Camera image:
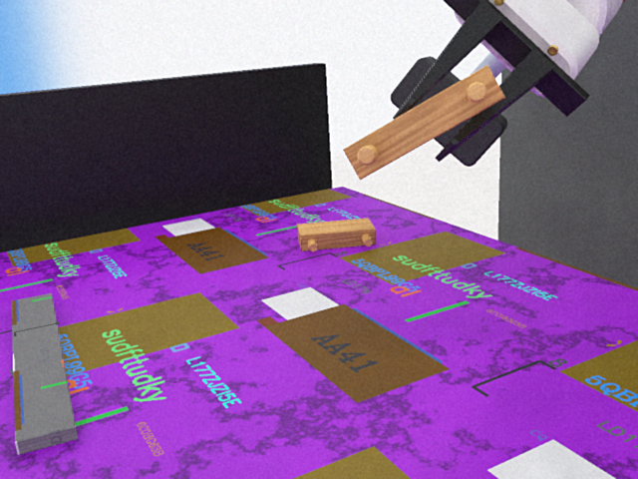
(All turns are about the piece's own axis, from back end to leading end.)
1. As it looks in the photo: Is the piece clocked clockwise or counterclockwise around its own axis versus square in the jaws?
clockwise
